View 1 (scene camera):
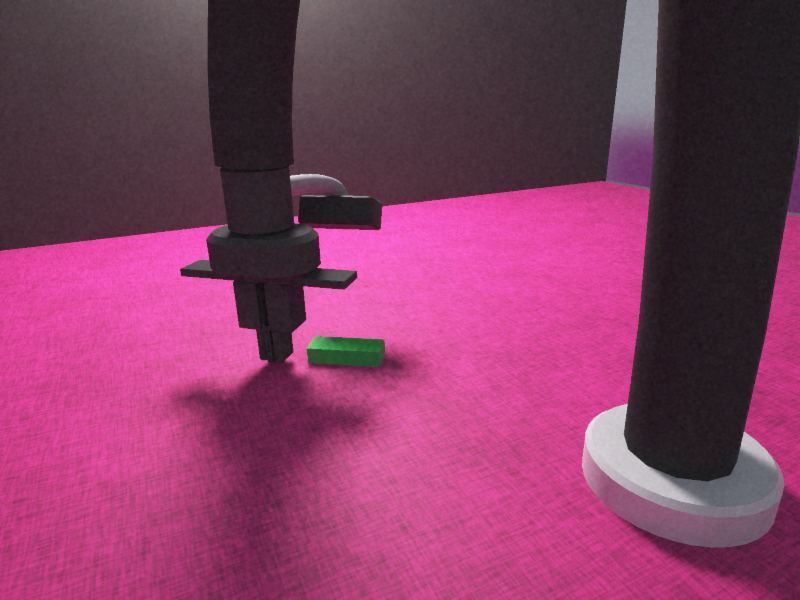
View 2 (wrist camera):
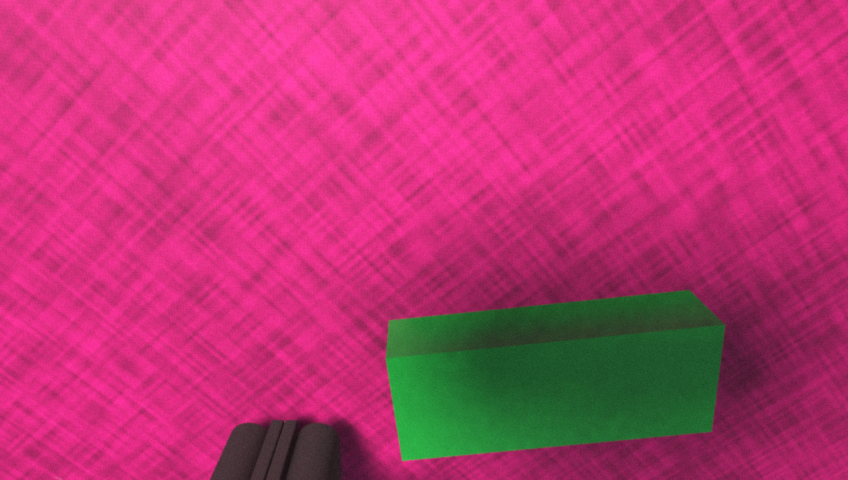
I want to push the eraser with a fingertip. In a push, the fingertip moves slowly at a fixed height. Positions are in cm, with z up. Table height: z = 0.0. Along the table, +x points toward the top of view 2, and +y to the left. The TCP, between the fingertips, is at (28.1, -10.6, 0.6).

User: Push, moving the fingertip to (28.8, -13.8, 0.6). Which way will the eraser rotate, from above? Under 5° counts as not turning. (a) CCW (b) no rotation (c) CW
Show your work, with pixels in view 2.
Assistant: The push goes from (289, 459) to (452, 431).
In view 2, it goes mostly right.
The center of mass is at (546, 374).
The push's line passes below the center of mass.
Pushing right, below the center of mass, turns it counterclockwise.
Answer: a
